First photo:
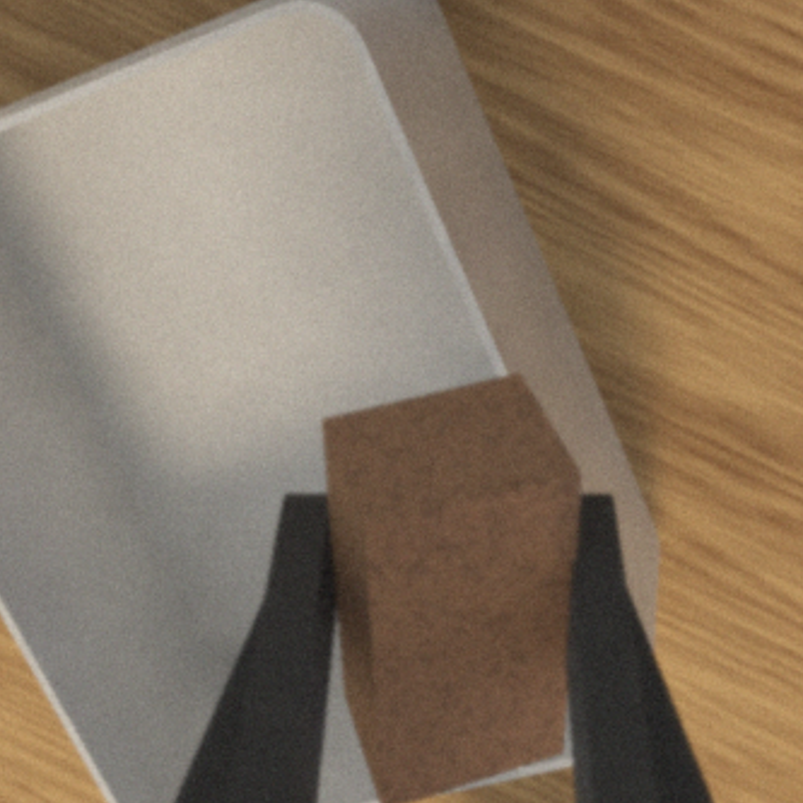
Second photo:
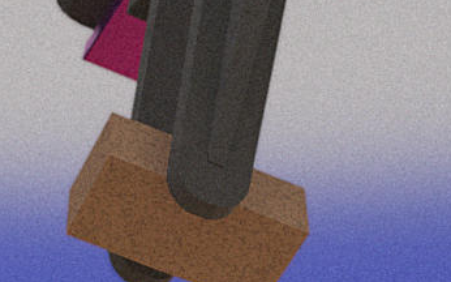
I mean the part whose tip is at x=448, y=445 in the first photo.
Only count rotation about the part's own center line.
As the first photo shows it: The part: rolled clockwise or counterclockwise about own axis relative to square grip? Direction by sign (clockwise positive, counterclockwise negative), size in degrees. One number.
-20
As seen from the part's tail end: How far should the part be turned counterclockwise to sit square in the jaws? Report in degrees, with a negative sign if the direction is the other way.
20
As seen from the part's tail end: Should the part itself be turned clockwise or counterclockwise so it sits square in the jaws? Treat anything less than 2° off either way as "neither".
counterclockwise
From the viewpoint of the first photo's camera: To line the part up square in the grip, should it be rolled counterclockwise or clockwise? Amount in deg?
clockwise, 20°
